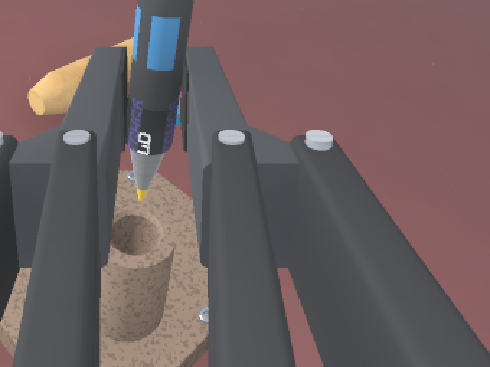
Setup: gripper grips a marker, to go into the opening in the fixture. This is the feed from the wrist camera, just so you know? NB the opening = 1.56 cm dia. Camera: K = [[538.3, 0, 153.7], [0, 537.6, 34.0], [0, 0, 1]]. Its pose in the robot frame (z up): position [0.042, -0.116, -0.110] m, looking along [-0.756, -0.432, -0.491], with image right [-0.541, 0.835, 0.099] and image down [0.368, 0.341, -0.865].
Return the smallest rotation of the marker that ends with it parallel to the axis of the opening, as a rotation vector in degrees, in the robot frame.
[0, 0, 0]

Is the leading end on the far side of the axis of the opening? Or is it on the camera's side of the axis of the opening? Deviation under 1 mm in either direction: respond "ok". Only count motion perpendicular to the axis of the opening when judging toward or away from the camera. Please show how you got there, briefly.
Leading end at (141, 199), opening at (134, 231)
Gap along the axis ≈ 16.4 mm
Pushed straight in, it lands at (136, 236)
Its miss has a component of 4.9 px towards the camera
Scale that way ≈ 2.56 px/mm
Offset = 4.9 / 2.56 = 1.9 mm
So: Camera's side

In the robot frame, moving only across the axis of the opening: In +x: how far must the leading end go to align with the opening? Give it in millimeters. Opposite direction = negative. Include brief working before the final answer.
Move right ≈ -0.8 mm, along [-0.49, 0.87, 0.00]
Move away from the camera ≈ 1.9 mm, along [-0.87, -0.49, 0.00]
x: -0.8 × -0.49 + 1.9 × -0.87 = -1.3 mm
So: -1.3

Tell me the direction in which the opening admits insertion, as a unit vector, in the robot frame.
[0.00, 0.00, -1.00]

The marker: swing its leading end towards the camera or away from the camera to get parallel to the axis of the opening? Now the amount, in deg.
0 degrees

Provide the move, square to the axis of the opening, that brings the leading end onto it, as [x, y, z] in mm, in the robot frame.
[-1.3, -1.7, 0.0]

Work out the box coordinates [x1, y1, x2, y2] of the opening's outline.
[110, 212, 158, 251]

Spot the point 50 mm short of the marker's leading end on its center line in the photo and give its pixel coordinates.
(158, 59)

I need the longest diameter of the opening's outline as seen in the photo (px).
48 px

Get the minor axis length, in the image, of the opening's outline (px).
39 px

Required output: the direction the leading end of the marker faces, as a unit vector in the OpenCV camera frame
[-0.10, 0.87, 0.48]

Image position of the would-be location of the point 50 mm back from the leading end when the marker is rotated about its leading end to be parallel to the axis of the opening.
(158, 60)
